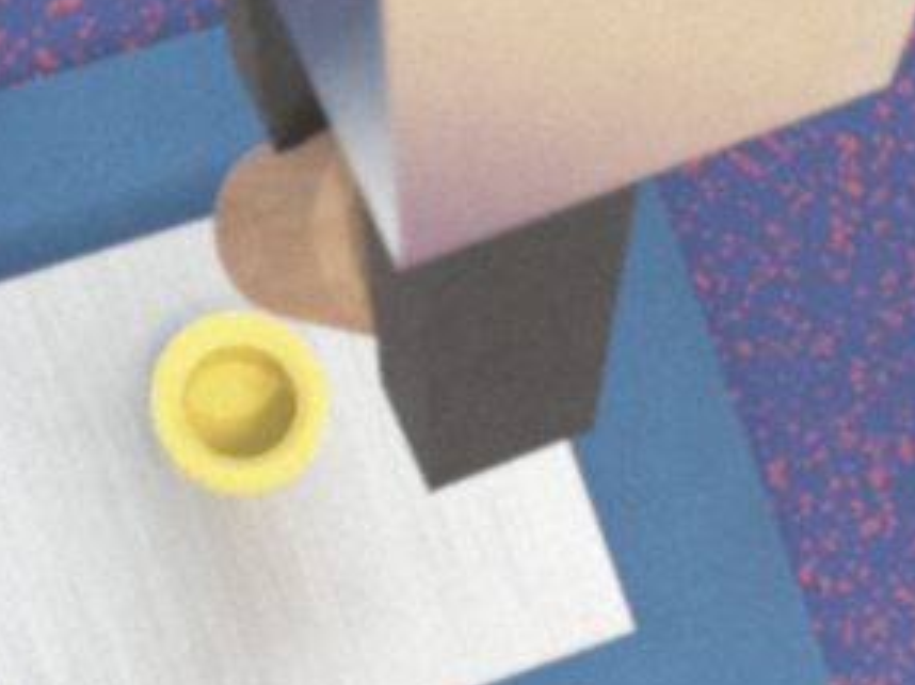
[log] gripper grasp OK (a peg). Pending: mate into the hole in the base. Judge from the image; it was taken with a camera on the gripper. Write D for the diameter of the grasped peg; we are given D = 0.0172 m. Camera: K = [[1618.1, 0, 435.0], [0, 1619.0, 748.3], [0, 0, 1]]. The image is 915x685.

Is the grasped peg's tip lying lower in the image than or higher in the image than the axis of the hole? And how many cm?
Lower, 0.1 cm

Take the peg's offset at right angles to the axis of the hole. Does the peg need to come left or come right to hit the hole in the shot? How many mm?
Left, 4 mm

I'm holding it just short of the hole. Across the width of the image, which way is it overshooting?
To the right.

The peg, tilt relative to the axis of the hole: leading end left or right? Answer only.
Left

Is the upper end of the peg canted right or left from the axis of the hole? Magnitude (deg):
Right, 10 deg

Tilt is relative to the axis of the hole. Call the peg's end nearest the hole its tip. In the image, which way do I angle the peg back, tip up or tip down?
Tip down

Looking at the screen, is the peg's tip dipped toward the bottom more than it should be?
No
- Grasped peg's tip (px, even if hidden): (295, 230)
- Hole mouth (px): (240, 398)
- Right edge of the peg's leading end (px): (358, 233)
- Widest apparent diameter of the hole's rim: 119 px
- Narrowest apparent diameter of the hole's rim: 114 px
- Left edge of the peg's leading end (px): (229, 227)
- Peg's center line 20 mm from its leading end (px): (346, 230)
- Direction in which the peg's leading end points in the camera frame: [-0.31, -0.29, 0.91]
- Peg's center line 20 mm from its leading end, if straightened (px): (307, 155)
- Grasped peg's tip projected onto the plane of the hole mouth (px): (264, 408)
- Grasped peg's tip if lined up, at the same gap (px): (257, 214)
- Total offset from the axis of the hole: 0.4 cm
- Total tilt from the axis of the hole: 20 deg
